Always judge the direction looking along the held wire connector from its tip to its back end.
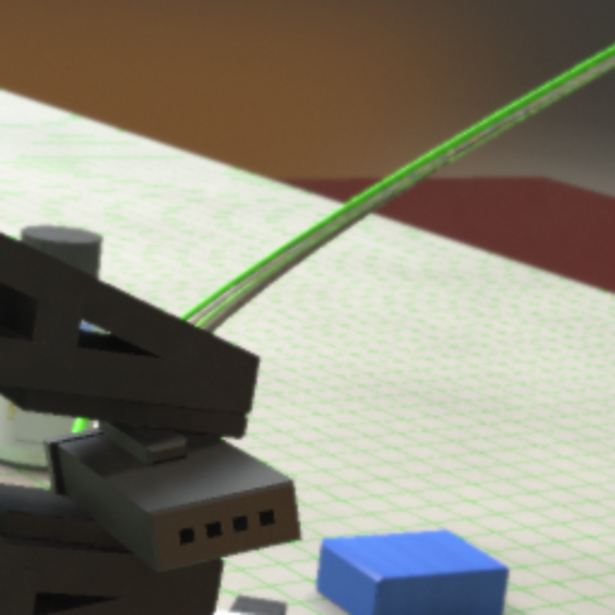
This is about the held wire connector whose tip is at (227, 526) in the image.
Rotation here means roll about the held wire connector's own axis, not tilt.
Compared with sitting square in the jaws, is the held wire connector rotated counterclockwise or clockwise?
counterclockwise

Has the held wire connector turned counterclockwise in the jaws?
yes
